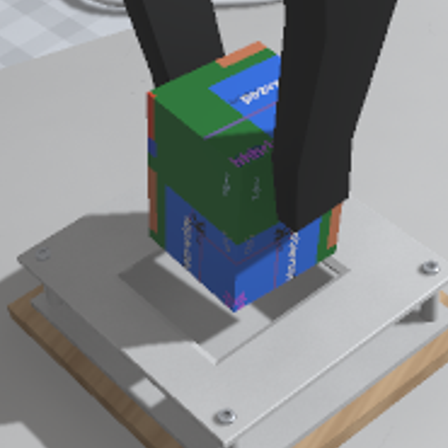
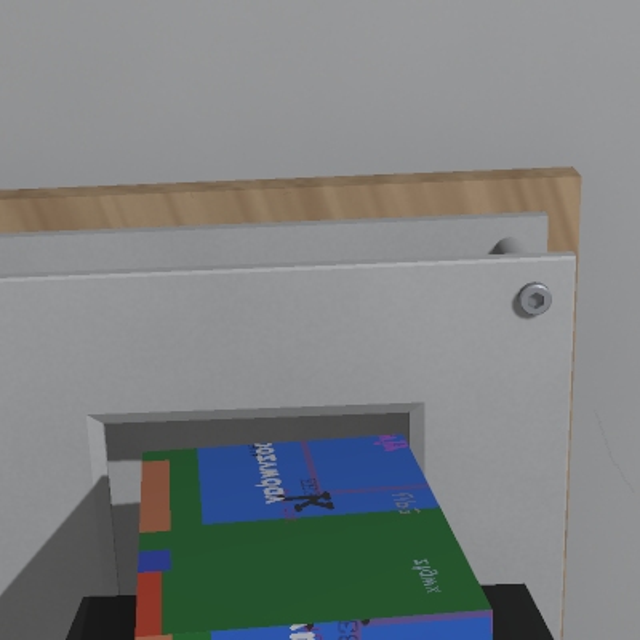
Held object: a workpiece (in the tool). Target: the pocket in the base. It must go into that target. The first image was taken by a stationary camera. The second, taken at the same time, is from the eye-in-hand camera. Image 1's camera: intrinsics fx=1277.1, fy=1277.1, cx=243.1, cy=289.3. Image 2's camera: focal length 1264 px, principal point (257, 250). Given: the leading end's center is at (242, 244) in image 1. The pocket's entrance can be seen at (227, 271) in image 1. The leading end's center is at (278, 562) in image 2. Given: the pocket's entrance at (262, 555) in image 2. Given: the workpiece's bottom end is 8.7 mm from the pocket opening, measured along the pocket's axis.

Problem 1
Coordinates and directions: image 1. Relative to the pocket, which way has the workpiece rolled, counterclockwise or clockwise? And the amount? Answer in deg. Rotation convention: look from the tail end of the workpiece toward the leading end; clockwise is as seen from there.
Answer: Clockwise, 0.3°
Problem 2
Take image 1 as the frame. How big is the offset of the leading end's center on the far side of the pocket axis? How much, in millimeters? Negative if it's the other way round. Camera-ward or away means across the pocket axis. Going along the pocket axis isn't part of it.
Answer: 0
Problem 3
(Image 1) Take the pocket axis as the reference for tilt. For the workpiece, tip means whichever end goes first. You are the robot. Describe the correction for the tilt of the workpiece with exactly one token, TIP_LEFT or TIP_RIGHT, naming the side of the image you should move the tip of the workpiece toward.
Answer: TIP_RIGHT
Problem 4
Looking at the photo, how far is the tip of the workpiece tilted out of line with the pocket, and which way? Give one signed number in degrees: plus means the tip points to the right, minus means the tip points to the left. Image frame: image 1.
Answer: -7.6°
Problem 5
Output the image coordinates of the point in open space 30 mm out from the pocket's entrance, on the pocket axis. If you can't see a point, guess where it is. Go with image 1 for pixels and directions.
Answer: (215, 187)
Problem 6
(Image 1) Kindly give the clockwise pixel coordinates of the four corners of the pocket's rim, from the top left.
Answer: (116, 272), (236, 195), (340, 270), (216, 357)
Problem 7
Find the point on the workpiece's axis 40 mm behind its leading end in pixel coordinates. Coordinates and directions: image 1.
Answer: (249, 125)
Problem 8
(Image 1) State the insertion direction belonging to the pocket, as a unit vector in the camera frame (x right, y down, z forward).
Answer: [0.09, 0.69, 0.72]
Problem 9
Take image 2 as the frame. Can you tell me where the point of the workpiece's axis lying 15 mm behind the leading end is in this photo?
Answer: (289, 618)
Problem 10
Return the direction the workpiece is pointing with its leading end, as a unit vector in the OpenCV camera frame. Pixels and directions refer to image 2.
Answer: [-0.07, -0.22, 0.97]
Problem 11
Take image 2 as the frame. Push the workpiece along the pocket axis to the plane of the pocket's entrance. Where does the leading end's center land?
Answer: (278, 528)
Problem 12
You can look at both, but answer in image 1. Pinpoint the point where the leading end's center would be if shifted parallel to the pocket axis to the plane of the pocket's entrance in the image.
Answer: (245, 267)
